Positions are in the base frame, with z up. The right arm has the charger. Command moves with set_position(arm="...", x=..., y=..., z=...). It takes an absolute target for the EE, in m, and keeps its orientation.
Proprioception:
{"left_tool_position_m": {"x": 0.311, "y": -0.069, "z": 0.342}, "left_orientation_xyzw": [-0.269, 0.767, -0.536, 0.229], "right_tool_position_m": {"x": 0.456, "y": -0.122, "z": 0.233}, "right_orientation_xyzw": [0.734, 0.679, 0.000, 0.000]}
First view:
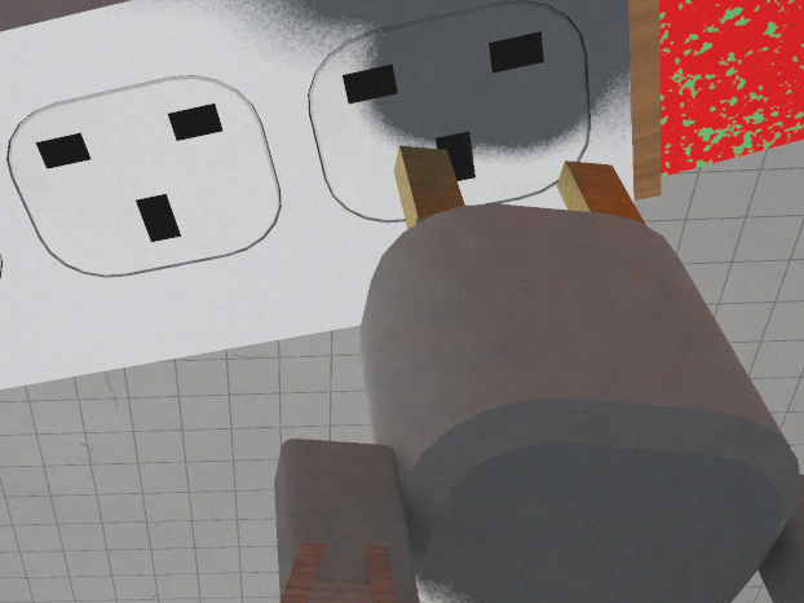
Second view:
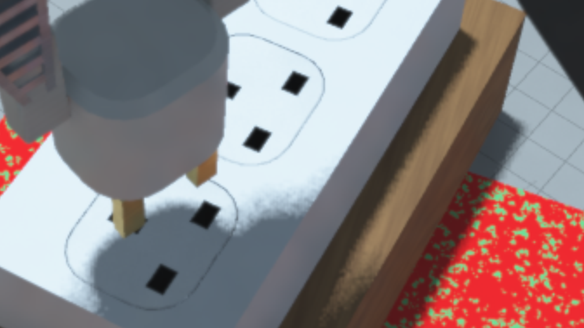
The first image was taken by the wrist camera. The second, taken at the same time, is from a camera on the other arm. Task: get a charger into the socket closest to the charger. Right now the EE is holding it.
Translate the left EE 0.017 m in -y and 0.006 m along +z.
set_position(arm="left", x=0.311, y=-0.086, z=0.348)

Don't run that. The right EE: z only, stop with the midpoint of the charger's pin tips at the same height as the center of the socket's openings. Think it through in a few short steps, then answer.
Now at {"x": 0.456, "y": -0.122, "z": 0.233}
Move by {"x": 0.000, "y": 0.000, "z": -0.025}
x: 0.456 + 0.000 = 0.456
y: -0.122 + 0.000 = -0.122
z: 0.233 - 0.025 = 0.208
Answer: set_position(arm="right", x=0.456, y=-0.122, z=0.208)
